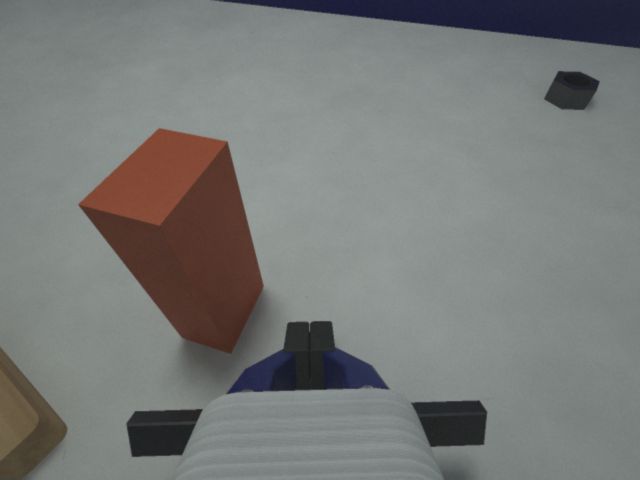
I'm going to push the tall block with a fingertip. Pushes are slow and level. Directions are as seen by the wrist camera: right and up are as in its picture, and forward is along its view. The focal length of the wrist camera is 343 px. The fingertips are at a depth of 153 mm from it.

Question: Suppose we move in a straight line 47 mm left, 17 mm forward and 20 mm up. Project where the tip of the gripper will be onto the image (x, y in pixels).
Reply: [216, 289]

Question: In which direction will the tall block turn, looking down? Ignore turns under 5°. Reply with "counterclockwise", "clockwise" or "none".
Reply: counterclockwise
